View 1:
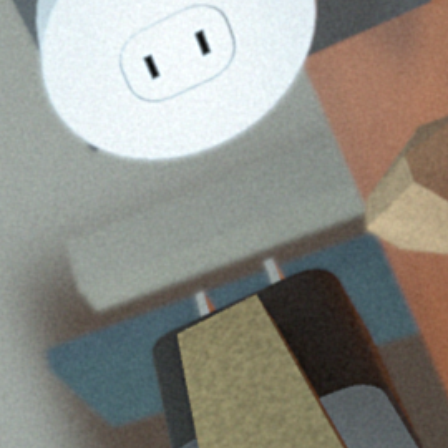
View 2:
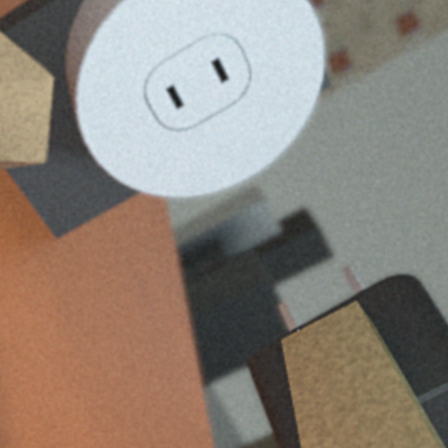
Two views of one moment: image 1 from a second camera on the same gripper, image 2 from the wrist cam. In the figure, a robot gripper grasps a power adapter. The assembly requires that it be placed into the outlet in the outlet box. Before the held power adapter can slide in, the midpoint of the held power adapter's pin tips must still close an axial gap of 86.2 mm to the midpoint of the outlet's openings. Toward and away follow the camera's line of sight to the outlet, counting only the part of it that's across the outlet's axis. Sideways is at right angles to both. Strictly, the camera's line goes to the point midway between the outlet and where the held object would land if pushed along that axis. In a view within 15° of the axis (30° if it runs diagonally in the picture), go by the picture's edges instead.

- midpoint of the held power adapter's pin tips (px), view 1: [239, 286]
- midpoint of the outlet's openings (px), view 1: [177, 55]
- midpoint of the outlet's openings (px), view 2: [197, 83]
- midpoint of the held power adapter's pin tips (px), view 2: [319, 293]
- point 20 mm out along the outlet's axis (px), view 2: [216, 120]
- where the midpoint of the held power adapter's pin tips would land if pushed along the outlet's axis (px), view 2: [209, 89]
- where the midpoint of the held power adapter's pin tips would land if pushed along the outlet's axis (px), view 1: [164, 48]
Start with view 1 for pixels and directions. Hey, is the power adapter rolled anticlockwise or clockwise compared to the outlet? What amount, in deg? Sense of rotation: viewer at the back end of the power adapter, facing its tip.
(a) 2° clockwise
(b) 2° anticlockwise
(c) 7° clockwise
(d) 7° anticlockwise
d
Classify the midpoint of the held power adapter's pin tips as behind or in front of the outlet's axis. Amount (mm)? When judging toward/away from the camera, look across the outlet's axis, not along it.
3.1 mm in front
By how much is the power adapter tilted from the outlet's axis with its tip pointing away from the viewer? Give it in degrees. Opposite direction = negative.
2
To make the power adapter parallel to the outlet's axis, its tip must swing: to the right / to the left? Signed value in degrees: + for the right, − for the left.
1
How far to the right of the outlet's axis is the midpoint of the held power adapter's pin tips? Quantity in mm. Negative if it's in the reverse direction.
-2.2
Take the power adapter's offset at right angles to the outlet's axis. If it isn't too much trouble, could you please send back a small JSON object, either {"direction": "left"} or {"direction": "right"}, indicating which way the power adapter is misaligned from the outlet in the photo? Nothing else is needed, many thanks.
{"direction": "left"}
